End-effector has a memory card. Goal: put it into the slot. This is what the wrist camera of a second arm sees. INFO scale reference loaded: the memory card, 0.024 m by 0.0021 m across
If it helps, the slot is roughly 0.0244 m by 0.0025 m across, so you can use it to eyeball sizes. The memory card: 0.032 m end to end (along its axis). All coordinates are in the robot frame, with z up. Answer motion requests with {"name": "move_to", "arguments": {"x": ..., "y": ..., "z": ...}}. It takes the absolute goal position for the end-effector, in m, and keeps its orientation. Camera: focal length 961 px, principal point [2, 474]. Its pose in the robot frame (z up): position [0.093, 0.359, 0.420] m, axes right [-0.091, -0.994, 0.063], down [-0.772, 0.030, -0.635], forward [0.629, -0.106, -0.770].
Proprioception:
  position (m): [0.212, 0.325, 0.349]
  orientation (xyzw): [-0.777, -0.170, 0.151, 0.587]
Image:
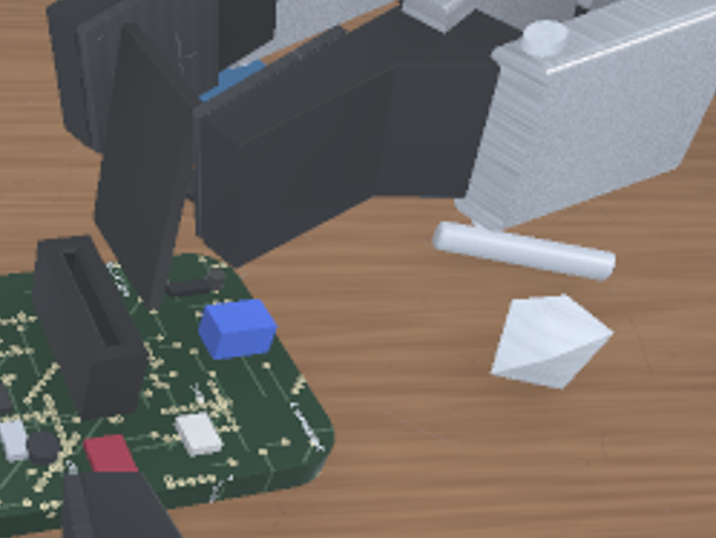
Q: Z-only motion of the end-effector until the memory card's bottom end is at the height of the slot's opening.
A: {"name": "move_to", "arguments": {"x": 0.212, "y": 0.325, "z": 0.337}}
